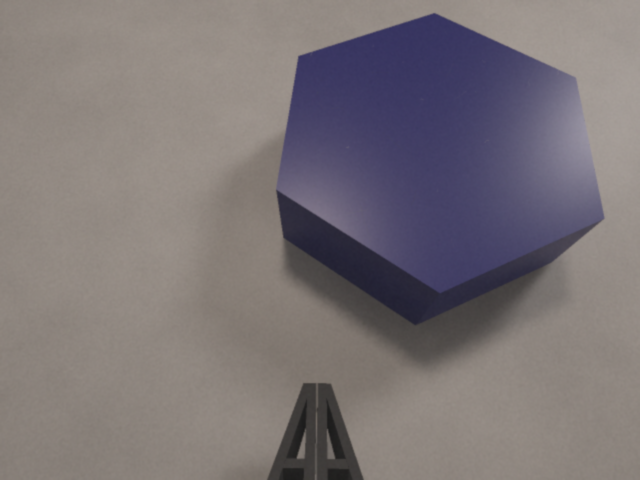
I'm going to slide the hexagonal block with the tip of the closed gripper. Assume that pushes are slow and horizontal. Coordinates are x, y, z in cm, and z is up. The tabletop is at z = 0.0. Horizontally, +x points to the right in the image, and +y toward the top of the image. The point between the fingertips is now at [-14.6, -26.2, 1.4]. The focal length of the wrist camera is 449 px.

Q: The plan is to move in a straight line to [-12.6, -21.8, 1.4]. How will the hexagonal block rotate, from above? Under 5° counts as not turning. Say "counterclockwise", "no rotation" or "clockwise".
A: no rotation

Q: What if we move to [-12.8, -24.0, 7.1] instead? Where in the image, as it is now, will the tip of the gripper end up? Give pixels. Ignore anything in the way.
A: [464, 136]

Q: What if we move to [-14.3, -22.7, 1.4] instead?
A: [328, 245]

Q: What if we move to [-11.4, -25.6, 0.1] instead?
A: [445, 373]
